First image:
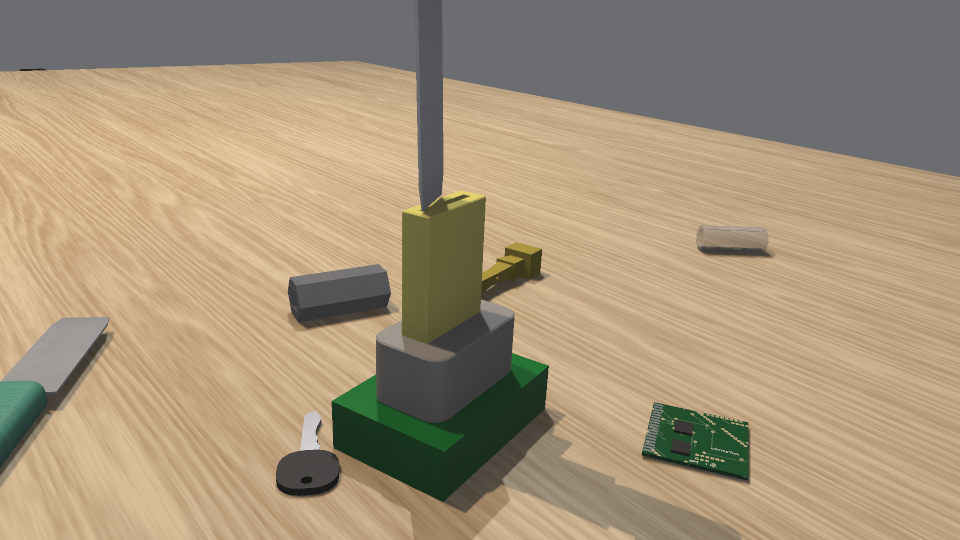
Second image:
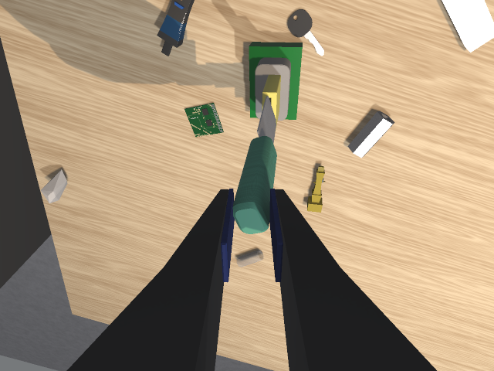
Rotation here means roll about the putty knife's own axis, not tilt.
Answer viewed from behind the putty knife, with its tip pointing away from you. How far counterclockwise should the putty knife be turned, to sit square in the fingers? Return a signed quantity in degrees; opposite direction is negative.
-20
